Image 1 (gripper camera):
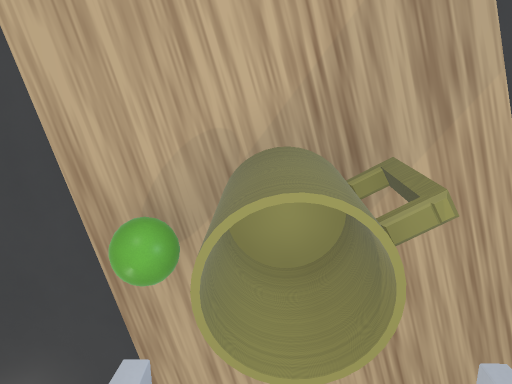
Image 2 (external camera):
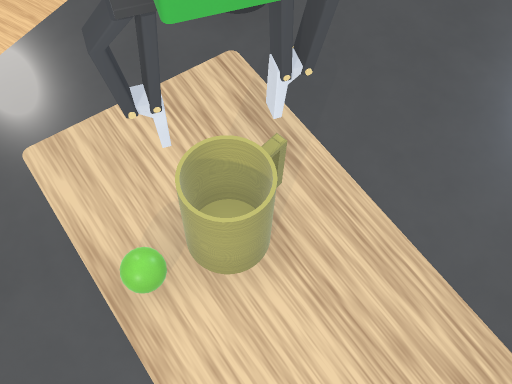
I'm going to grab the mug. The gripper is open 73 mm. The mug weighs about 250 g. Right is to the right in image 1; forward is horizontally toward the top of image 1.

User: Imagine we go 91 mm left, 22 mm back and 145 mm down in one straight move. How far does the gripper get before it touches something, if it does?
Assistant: About 129 mm
